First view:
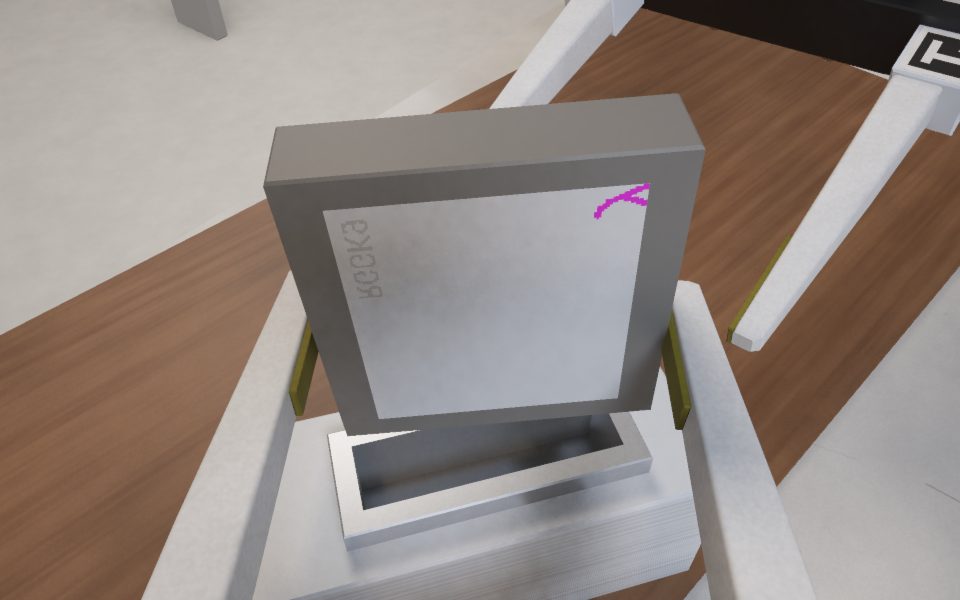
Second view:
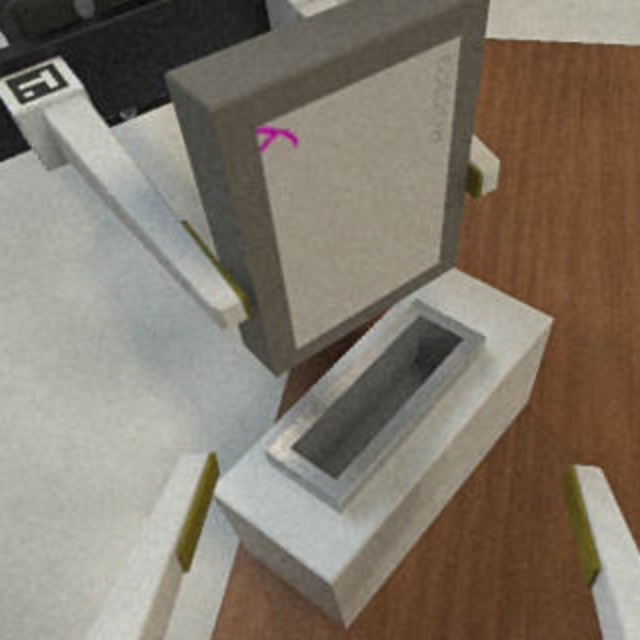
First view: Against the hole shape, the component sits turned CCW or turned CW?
CW

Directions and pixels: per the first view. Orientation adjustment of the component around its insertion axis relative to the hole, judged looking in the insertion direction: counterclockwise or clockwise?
counterclockwise

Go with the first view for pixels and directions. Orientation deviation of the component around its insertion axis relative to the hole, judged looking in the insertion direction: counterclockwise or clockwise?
clockwise

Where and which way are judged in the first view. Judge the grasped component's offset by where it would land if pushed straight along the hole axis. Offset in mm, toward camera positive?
7 mm

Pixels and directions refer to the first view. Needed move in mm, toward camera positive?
-7 mm

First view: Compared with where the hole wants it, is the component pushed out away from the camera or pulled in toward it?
Pulled in

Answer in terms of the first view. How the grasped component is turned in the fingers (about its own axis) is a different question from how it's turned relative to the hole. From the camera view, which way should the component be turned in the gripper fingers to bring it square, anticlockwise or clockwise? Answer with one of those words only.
clockwise

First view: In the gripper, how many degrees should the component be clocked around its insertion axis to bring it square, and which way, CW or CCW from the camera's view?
6° CW

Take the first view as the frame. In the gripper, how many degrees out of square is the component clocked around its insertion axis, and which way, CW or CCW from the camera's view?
6° CCW

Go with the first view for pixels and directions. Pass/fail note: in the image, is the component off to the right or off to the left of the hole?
Off to the right

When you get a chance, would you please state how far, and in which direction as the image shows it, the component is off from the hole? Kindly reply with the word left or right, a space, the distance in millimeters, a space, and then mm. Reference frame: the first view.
right 2 mm

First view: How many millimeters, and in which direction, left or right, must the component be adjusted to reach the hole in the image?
2 mm, left

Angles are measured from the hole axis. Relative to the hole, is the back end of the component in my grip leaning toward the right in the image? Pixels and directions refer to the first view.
No

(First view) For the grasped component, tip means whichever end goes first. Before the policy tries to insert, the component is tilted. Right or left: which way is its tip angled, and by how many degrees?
Right, 3 degrees
